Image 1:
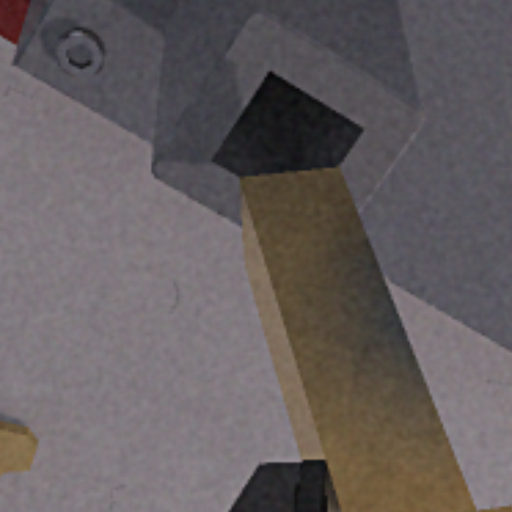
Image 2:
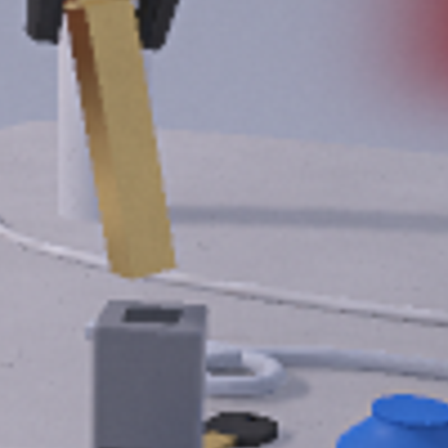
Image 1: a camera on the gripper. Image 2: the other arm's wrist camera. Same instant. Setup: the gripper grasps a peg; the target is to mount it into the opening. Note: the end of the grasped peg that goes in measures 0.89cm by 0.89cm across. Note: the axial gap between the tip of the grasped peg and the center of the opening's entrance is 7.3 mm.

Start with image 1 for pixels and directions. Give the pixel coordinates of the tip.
[291, 216]

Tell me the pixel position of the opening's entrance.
[287, 144]

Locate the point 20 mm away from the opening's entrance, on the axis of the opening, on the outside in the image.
[293, 244]

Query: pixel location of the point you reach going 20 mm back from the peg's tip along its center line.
[335, 344]

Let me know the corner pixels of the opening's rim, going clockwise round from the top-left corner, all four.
[269, 70], [365, 129], [305, 215], [210, 160]

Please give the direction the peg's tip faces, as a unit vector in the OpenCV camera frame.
[-0.24, -0.64, 0.73]

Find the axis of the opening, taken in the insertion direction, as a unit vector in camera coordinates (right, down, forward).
[-0.09, -0.58, 0.81]

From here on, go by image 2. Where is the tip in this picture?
[143, 270]

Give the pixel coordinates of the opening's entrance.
[152, 315]

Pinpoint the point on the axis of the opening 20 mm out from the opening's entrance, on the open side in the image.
[154, 204]

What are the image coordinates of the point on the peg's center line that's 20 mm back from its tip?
[125, 161]

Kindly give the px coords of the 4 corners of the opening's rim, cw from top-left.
[127, 306], [183, 309], [177, 324], [119, 321]

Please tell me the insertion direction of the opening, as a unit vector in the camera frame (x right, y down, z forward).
[0.00, 0.92, 0.39]

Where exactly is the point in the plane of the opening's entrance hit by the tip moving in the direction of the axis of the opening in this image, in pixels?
[142, 310]

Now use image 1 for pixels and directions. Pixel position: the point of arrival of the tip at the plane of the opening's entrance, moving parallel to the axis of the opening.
[289, 182]

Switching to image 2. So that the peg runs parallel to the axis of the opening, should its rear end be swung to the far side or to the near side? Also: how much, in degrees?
1° to the near side

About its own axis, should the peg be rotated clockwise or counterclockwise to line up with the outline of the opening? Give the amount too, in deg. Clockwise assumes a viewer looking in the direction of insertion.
35° clockwise

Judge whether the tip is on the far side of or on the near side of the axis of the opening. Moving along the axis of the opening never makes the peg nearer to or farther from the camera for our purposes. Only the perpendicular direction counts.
far side

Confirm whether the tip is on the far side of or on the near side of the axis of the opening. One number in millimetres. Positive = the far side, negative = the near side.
3

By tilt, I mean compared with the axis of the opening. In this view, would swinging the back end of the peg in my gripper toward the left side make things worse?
Yes

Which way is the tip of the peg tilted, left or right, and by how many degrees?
Right, 10 degrees

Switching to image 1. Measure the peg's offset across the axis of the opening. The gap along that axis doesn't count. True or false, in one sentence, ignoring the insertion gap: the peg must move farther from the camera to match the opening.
False, it must not move farther from the camera.

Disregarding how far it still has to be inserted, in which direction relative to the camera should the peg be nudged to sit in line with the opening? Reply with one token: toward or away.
toward
